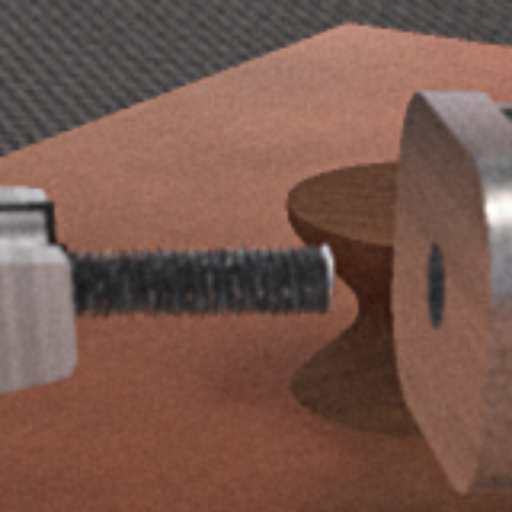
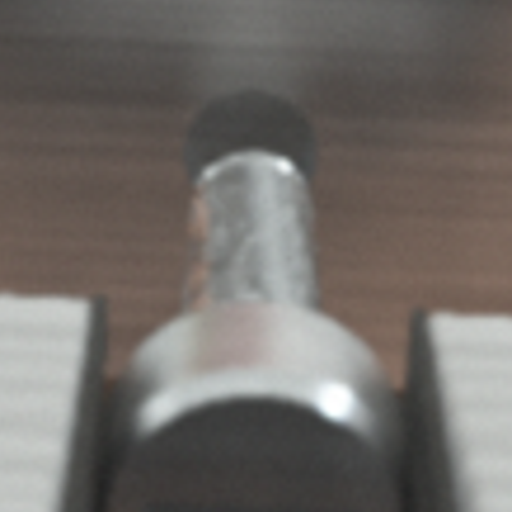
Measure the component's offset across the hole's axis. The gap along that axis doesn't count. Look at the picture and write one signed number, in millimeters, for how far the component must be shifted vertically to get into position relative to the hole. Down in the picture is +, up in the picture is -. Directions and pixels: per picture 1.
+1 mm

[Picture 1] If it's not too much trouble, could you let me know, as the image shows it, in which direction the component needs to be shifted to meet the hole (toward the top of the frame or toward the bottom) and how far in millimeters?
Toward the bottom of the frame, 1 mm
